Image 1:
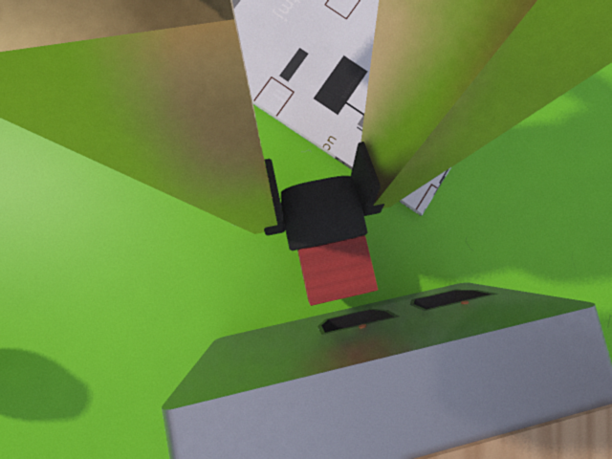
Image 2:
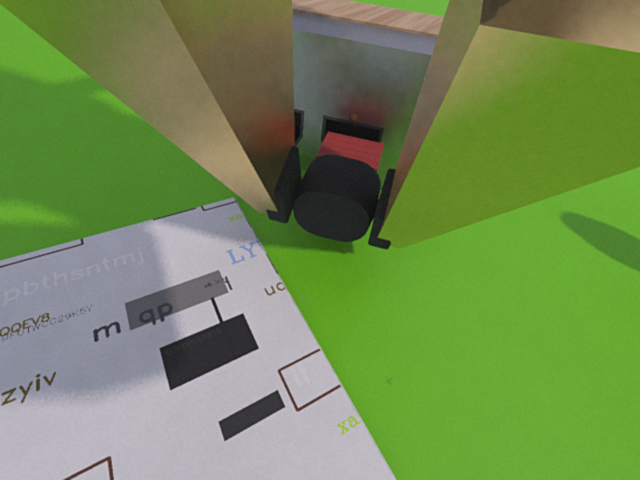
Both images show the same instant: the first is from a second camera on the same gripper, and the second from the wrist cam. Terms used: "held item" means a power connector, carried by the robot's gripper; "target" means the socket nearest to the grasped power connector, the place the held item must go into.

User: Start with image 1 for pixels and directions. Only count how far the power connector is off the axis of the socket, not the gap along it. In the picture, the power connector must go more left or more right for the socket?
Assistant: More right
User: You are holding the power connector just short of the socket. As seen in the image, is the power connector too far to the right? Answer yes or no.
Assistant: No
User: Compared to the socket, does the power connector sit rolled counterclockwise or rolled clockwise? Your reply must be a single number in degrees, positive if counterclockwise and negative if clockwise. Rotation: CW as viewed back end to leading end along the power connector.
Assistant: 0
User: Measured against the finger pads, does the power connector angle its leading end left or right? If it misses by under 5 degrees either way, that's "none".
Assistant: none
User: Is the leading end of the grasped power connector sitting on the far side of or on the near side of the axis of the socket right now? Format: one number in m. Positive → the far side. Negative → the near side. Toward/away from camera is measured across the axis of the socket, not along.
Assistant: -0.0005
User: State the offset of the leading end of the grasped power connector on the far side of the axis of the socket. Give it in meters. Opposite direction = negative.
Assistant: -0.0005
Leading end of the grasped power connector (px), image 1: (340, 294)
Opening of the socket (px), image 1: (354, 319)
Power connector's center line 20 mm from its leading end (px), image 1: (325, 230)
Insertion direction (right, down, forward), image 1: [0.20, 0.98, -0.09]
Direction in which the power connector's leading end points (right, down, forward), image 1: [0.21, 0.97, -0.09]
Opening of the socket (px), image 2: (349, 142)
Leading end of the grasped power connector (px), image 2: (352, 155)
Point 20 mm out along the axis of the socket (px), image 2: (337, 172)
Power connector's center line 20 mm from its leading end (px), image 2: (340, 188)
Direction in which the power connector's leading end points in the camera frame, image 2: [0.25, -0.68, 0.69]
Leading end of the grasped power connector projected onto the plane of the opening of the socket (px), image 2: (356, 144)
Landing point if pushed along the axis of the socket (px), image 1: (345, 321)
